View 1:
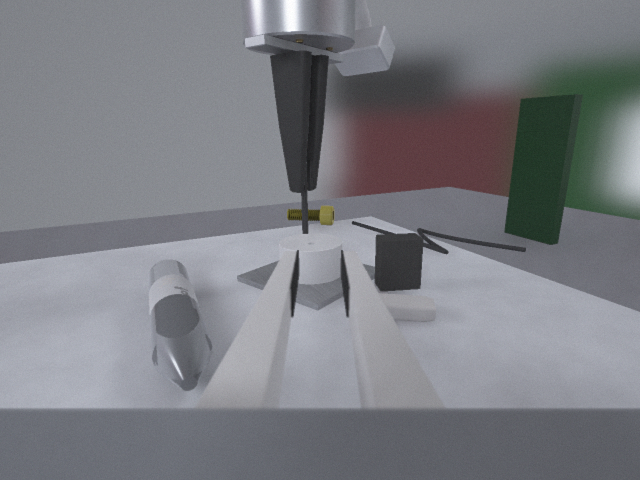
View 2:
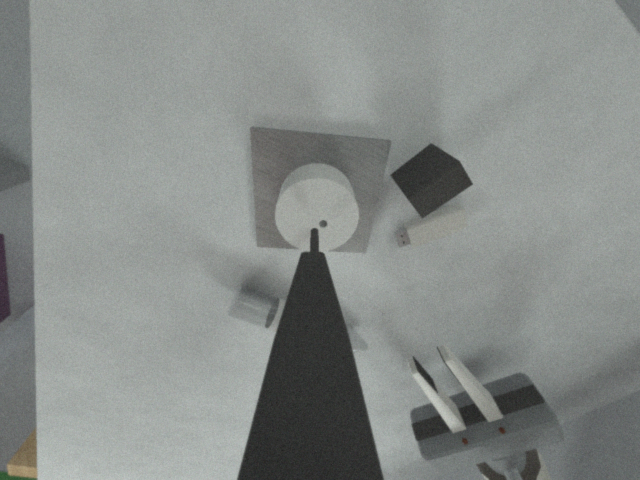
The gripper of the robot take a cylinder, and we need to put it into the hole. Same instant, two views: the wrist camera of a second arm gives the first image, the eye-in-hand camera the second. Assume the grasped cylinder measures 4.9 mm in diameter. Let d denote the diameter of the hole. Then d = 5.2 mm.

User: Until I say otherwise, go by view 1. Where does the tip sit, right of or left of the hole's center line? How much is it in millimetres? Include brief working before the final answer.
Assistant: Tip at x=305, y=233, hole at x=311, y=243
Gap along the axis ≈ 7.7 mm
Pushed straight in, it lands at x=305, y=242
Its miss has a component of 5.8 px left
Scale that way ≈ 1.25 px/mm
Offset = 5.8 / 1.25 = 4.6 mm
=> 4.6 mm left
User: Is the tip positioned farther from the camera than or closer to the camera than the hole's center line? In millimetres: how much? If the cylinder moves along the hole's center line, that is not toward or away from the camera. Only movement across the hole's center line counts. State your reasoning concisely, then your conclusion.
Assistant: View 1: tip at x=305, y=233, hole at x=311, y=243
View 2: tip at x=314, y=231, hole at x=323, y=224
Let g be the gap along the axis, d the offset away from view 1's camera, and s the offset to the right in view 1
s ≈ -4.6 mm
In view 1 it looks 8.2 mm out along the axis: 0.96 g + 0.29 d = 8.2
In view 2 it looks 4.0 mm out along the axis: 0.5 g - 0.72 d - 0.48 s = 4.0
Solving: g = 7.7 mm, d = 2.8 mm
=> 2.8 mm farther
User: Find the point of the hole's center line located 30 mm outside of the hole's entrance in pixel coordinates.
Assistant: x=310, y=206
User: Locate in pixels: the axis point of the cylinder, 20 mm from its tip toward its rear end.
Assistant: x=304, y=208
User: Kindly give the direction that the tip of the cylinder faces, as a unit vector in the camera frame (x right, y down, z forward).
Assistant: [0.02, 0.96, 0.28]
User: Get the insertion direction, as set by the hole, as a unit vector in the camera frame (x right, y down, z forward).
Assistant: [0.02, 0.96, 0.28]
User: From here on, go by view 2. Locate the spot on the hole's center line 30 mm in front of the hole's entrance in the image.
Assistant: x=324, y=252
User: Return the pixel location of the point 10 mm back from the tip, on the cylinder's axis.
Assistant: x=314, y=240
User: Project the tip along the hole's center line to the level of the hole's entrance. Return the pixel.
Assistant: x=314, y=224
